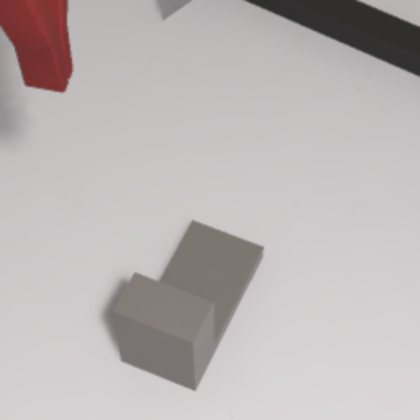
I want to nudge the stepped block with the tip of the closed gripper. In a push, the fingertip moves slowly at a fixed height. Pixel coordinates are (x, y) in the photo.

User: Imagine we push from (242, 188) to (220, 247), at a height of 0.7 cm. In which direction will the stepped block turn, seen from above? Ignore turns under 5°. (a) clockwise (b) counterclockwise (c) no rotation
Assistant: c
